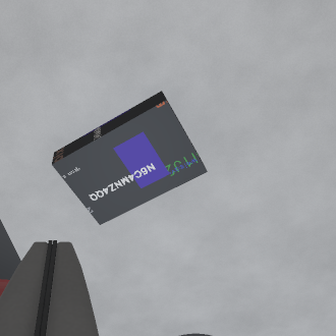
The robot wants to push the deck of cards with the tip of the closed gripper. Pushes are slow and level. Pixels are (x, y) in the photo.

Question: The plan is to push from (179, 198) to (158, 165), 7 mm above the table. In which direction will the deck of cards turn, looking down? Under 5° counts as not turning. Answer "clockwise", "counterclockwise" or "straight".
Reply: counterclockwise

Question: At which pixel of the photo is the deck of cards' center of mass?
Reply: (129, 161)

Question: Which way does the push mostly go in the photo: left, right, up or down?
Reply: up
